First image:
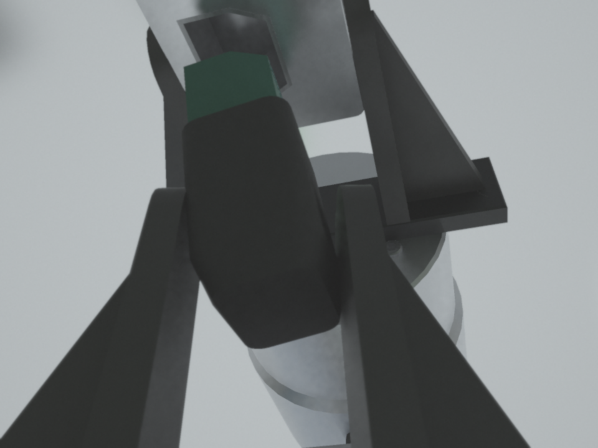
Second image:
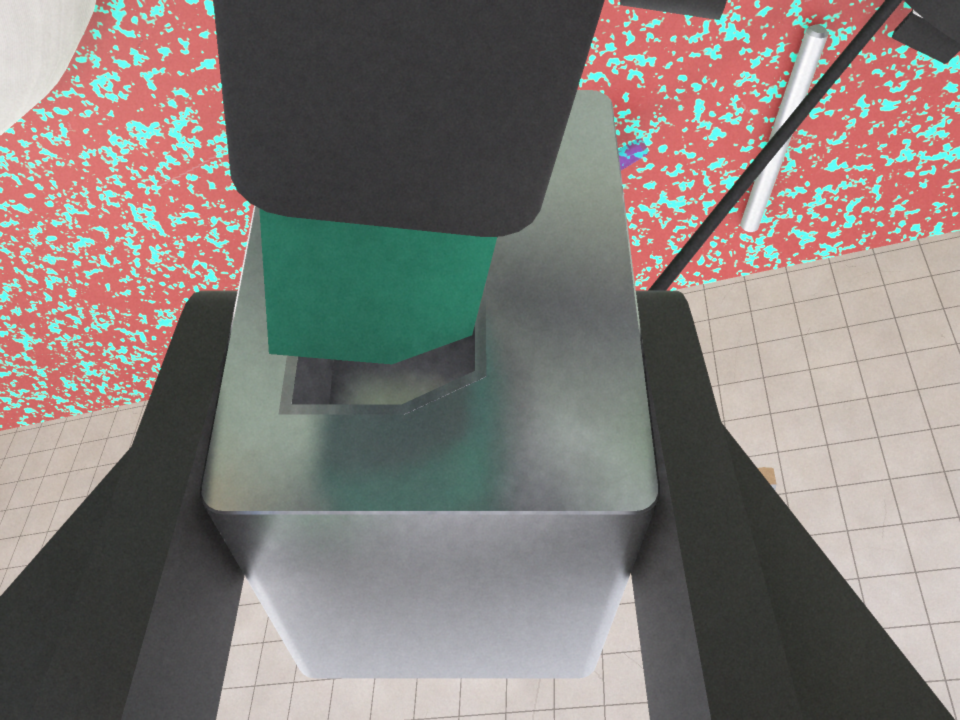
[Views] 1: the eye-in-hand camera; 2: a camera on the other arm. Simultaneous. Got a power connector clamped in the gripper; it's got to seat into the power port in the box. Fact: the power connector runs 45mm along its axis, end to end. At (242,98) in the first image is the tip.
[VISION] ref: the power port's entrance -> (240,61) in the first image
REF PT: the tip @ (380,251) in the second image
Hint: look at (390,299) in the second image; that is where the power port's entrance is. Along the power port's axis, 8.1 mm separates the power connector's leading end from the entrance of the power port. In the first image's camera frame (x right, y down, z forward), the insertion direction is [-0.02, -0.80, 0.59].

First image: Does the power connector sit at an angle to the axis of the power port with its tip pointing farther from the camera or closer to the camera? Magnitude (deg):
3 degrees farther

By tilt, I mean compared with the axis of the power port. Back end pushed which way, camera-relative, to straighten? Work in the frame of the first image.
Away from the camera.

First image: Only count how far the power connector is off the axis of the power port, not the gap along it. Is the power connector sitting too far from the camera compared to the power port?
Yes

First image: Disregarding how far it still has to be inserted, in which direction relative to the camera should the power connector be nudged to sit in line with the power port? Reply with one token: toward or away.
toward

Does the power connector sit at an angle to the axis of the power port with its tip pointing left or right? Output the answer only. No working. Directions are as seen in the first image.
left

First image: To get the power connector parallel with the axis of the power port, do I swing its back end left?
yes
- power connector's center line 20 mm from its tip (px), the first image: (256,177)
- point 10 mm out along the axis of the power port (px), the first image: (238,97)
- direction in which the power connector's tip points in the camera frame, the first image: [-0.17, -0.77, 0.61]
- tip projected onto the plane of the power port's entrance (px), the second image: (389,316)
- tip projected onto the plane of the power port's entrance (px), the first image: (243,69)

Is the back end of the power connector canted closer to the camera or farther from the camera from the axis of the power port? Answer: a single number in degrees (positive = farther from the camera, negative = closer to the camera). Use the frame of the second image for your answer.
-2

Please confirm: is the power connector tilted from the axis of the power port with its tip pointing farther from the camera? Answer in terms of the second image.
yes

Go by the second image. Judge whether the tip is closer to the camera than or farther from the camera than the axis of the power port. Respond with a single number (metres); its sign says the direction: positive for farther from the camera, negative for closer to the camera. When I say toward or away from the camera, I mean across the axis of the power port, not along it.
-0.002

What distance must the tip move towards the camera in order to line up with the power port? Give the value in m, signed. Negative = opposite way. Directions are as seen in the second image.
-0.002
